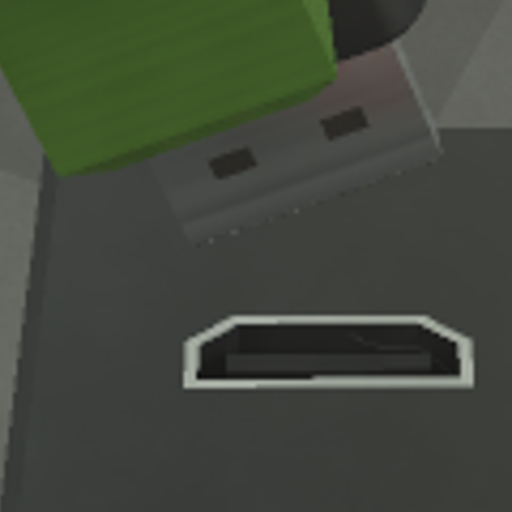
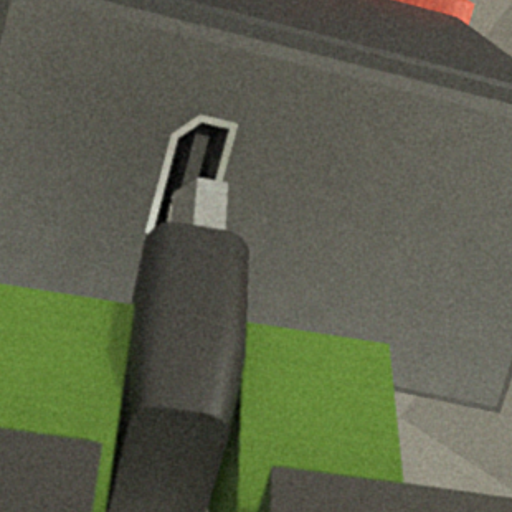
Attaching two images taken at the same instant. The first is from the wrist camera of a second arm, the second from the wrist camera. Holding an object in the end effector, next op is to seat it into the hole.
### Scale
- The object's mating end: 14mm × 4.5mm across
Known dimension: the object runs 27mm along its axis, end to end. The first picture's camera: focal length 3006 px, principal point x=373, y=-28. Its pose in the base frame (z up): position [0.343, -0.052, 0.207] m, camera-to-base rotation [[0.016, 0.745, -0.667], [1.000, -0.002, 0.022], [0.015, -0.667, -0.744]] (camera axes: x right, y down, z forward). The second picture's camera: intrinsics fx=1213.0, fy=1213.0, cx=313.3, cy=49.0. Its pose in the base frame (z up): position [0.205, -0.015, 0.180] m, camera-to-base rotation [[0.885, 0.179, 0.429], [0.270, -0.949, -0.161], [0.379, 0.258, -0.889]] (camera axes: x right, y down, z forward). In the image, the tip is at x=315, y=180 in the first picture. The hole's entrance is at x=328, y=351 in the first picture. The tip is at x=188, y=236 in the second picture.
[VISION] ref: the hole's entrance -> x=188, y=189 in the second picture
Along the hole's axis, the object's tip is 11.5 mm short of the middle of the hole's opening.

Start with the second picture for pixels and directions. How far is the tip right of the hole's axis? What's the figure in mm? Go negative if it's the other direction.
0

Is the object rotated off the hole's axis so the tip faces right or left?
Right

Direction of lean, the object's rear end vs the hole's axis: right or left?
Left

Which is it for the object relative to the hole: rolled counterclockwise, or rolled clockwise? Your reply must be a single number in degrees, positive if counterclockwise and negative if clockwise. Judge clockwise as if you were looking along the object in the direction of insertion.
4

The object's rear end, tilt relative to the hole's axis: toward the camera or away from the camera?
Away

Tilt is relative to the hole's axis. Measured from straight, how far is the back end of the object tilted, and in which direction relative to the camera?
20°, away from the camera

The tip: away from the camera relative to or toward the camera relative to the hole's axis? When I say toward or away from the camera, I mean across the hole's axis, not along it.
Away

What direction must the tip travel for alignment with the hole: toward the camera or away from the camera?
Toward
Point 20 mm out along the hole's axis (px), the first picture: x=329, y=46
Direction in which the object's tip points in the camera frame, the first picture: [0.35, 0.79, 0.51]
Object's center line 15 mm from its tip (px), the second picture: x=177, y=358
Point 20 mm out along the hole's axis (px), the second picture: x=192, y=263
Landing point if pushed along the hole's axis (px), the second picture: x=186, y=196
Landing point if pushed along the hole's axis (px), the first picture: x=315, y=351
